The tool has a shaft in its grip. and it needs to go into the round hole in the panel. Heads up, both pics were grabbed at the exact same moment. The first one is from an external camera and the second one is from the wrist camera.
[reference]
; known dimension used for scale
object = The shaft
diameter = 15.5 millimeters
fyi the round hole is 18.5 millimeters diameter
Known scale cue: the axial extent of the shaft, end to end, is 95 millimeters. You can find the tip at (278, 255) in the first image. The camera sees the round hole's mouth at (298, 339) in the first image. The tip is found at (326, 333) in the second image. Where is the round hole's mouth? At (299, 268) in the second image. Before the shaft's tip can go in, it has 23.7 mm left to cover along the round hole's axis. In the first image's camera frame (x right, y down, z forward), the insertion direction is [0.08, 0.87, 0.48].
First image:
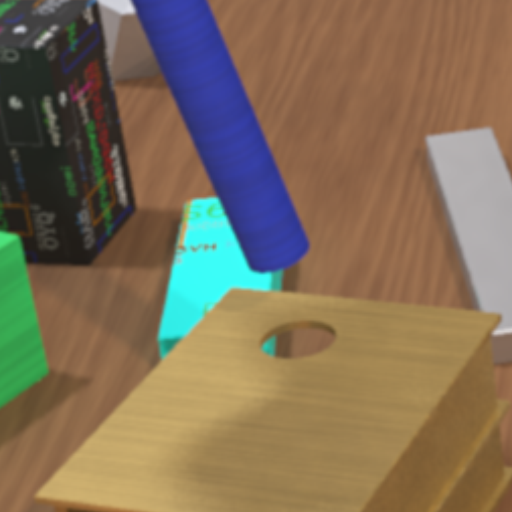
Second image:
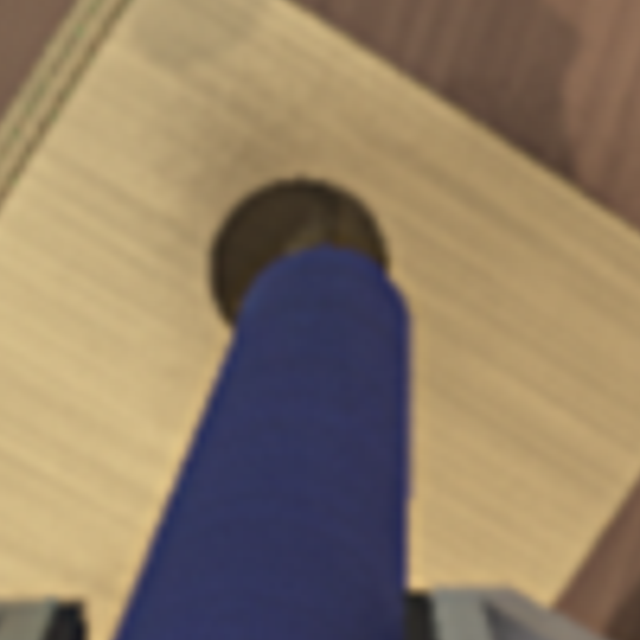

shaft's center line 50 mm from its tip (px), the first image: (199, 70)
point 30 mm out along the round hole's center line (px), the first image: (281, 228)
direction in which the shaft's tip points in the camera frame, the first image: [0.30, 0.81, 0.50]
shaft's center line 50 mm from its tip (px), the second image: (290, 511)
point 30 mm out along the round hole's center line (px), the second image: (358, 339)
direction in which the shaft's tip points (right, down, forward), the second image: [0.05, -0.28, 0.96]
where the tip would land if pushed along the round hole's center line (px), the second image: (283, 278)
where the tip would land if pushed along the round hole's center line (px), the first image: (292, 342)

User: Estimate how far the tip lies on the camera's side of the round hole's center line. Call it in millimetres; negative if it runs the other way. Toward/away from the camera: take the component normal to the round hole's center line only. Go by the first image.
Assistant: 1.1

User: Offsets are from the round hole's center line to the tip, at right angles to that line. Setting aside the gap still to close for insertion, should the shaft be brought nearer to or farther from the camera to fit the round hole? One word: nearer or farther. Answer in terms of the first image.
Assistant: farther

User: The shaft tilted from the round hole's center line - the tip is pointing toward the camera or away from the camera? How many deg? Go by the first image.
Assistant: away, 1°

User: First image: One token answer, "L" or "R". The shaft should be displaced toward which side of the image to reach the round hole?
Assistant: R

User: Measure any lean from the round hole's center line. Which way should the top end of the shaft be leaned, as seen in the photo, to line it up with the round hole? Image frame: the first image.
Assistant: Right

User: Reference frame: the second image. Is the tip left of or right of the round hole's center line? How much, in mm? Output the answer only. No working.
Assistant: left, 1.6 mm
